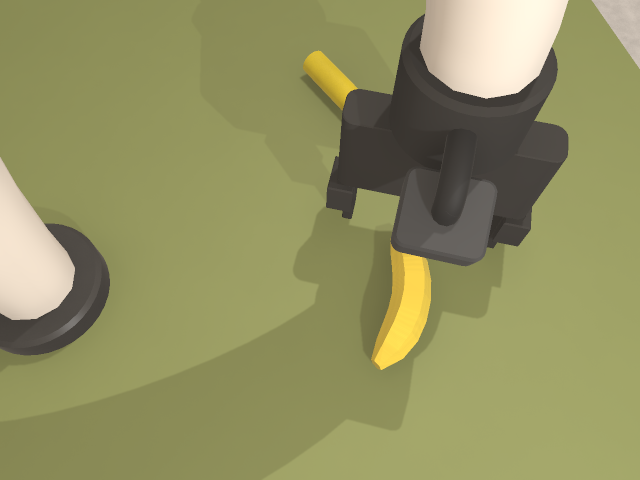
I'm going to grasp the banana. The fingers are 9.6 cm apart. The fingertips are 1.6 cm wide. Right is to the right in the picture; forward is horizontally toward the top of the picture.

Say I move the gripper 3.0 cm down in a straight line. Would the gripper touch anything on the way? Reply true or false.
true
